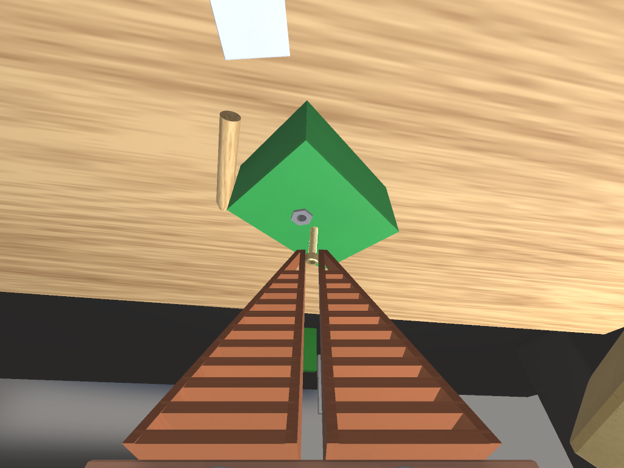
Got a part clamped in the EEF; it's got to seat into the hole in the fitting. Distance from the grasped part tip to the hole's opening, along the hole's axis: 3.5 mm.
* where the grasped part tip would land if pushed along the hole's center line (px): (314, 223)

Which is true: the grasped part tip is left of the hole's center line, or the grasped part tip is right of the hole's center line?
right

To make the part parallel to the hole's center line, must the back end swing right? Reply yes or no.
yes
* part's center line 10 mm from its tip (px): (312, 245)
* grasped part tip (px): (314, 228)

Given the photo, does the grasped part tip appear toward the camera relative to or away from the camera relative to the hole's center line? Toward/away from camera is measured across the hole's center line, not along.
away

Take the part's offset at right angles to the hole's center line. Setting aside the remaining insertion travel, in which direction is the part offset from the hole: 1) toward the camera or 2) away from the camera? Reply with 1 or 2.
2
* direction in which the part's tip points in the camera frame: [0.08, -0.84, 0.53]

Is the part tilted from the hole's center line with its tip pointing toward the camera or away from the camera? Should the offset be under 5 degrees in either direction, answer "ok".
toward

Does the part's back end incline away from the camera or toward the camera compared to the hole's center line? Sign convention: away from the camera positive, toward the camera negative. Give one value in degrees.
9
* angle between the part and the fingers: 24 degrees
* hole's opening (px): (301, 218)
